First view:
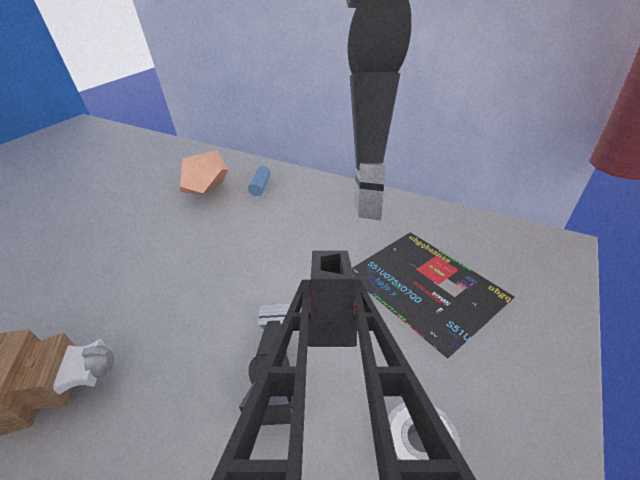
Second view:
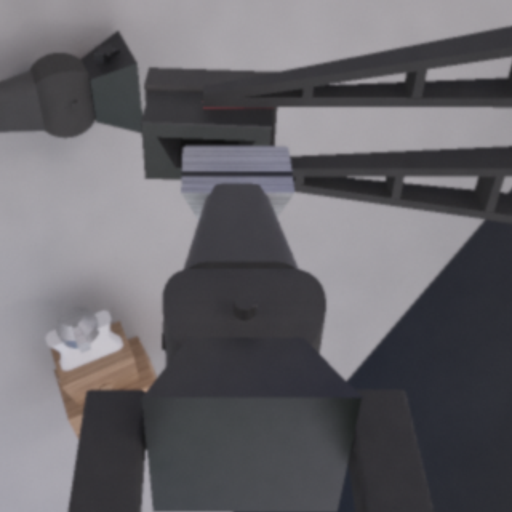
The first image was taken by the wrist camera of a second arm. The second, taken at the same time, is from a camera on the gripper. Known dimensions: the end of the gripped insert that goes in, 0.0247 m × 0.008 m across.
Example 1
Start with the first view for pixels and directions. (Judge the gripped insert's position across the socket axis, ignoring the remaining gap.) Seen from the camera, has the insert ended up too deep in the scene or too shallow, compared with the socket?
Too shallow
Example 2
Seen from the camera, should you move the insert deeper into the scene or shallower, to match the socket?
Deeper
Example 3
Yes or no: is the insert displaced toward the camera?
Yes
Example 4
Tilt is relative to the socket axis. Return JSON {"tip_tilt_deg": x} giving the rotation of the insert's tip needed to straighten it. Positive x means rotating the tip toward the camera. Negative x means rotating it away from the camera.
{"tip_tilt_deg": 4}
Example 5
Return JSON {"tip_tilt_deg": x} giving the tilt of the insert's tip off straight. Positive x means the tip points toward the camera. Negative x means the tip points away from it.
{"tip_tilt_deg": -4}
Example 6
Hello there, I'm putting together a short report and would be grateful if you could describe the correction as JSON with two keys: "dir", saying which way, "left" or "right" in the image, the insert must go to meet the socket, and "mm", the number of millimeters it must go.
{"dir": "left", "mm": 13.9}
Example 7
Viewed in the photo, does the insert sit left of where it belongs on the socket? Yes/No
No
